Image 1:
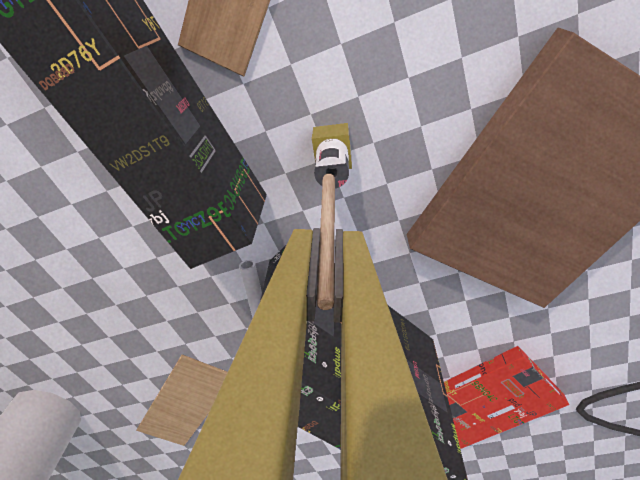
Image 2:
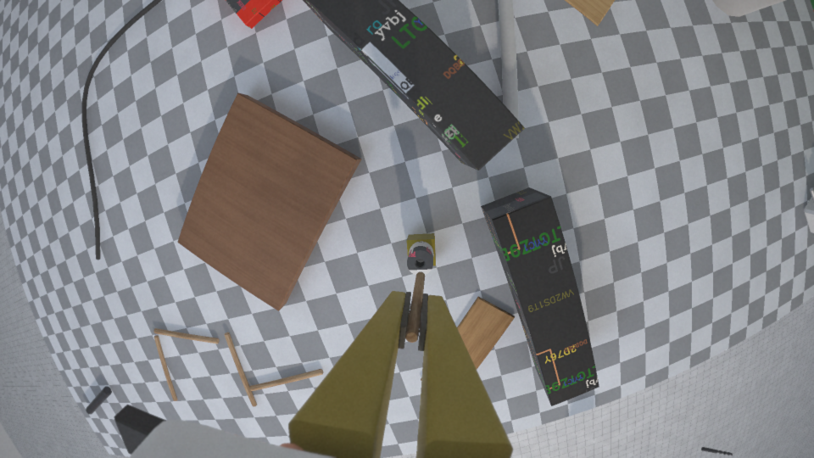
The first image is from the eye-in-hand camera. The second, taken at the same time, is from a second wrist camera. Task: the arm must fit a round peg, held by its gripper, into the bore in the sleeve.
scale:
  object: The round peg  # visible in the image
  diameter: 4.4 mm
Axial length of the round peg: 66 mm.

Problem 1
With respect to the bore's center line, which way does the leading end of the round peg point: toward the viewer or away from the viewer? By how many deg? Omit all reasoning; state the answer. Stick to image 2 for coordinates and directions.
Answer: away, 1 deg

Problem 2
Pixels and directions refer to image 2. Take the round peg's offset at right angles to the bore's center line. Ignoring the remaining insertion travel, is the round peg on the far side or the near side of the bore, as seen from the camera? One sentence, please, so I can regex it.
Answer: It is on the far side.

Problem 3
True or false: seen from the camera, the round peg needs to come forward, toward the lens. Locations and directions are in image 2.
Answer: True

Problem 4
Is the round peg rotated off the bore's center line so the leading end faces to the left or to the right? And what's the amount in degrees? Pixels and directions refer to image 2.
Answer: 0 deg

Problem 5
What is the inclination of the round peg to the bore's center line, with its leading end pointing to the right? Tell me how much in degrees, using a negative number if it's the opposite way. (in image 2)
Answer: 0

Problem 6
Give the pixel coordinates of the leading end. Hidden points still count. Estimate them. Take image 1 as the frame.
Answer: [328, 178]

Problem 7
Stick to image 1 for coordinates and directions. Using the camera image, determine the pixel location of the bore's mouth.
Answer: [331, 173]

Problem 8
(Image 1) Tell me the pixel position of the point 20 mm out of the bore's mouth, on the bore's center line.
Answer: [330, 197]

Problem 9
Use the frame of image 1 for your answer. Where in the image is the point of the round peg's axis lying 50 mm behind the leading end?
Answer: [326, 262]

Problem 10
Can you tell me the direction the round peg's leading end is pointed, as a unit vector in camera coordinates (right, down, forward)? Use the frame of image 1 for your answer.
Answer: [0.02, -0.58, 0.81]

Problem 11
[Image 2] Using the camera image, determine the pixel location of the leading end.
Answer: [420, 275]

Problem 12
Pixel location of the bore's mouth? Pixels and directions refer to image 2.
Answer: [420, 263]

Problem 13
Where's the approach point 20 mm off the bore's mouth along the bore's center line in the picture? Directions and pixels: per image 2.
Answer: [418, 275]

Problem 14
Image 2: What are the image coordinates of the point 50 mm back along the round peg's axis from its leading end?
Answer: [414, 317]

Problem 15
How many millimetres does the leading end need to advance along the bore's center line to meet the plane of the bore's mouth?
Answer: 11.2 mm

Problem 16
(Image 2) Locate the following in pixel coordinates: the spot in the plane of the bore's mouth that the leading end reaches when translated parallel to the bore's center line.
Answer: [421, 268]

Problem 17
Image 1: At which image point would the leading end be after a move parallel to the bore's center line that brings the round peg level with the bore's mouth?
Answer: [329, 166]

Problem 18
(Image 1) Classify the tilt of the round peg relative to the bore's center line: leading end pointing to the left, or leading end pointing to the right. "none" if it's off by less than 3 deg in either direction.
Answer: none
